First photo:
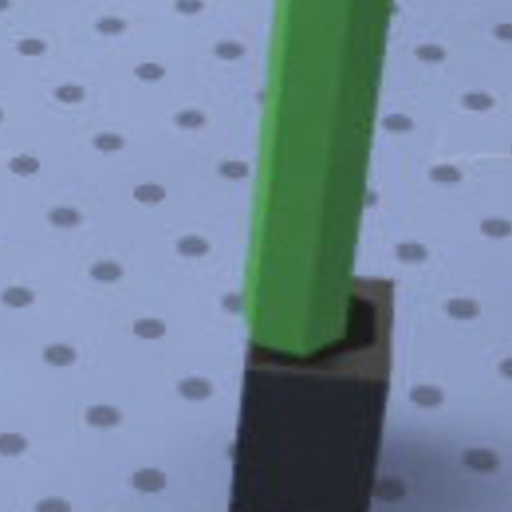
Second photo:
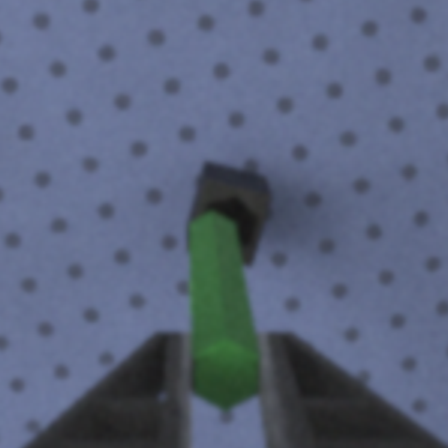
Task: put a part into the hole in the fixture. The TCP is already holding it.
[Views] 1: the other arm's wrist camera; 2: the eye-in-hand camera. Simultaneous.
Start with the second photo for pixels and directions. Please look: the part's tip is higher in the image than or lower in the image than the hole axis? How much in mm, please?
1.9 mm lower
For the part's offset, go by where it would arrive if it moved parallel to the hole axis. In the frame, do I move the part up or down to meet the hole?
up
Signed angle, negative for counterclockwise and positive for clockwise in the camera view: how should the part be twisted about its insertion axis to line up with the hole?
14°
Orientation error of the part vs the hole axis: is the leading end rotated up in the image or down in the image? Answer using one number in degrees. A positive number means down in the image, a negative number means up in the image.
+1
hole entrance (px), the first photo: (321, 320)
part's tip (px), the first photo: (291, 325)
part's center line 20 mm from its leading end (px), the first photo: (314, 145)
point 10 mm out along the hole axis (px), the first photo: (333, 235)
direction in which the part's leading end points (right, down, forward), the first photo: [0.05, 0.71, 0.70]
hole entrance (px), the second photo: (229, 224)
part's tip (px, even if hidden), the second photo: (211, 236)
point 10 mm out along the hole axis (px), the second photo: (231, 237)
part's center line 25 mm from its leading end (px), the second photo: (215, 270)
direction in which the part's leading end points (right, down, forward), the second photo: [0.00, -0.34, 0.94]
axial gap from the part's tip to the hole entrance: 1.4 mm
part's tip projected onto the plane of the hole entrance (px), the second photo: (211, 234)
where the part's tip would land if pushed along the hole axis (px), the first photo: (290, 336)
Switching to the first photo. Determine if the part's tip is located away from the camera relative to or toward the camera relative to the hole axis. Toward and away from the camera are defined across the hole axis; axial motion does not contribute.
toward
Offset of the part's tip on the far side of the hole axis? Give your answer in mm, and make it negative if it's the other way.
-2.8
